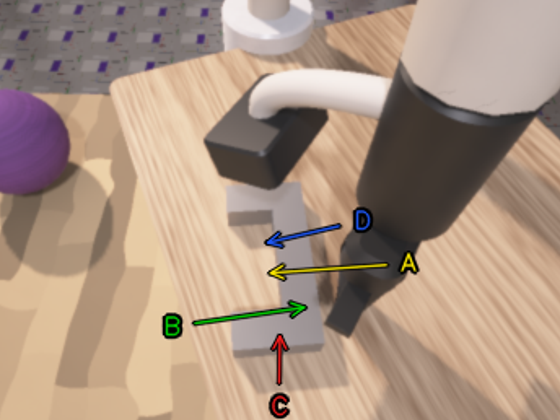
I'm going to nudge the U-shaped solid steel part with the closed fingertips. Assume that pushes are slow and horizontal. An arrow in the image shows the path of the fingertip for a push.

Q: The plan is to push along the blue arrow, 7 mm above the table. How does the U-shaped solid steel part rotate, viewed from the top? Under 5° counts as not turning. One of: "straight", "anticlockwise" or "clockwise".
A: anticlockwise
